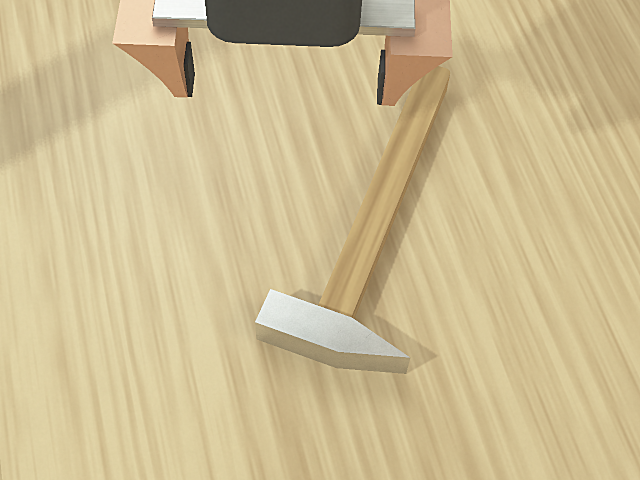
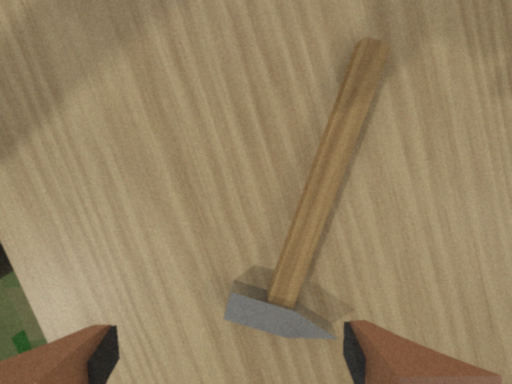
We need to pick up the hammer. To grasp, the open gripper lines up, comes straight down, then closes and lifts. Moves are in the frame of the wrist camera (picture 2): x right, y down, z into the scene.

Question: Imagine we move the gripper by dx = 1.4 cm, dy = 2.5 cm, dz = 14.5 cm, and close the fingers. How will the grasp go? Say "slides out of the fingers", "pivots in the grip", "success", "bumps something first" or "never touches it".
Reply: success
